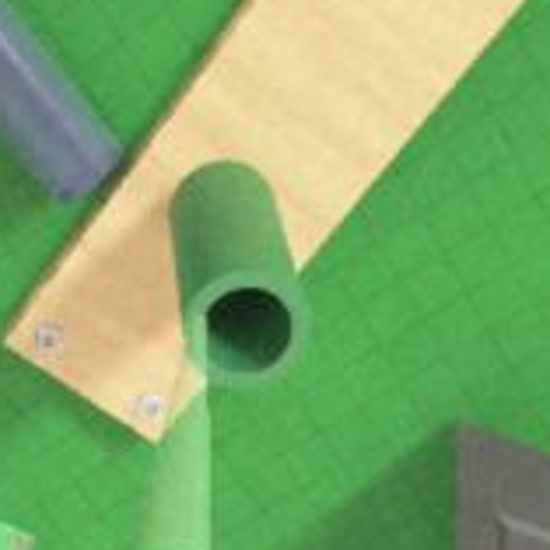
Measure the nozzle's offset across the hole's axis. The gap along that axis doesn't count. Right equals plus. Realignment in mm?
5.7 mm
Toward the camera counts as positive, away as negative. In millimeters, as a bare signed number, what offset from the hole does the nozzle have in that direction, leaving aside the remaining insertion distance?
14.6
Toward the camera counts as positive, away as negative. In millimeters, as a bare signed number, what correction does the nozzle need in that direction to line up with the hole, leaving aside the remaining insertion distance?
-14.6
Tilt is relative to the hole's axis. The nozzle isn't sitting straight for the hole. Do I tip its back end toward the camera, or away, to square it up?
Toward
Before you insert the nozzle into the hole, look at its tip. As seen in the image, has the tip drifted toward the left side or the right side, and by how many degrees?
The right side, 10 degrees
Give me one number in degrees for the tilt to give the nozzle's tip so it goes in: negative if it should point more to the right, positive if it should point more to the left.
+10°
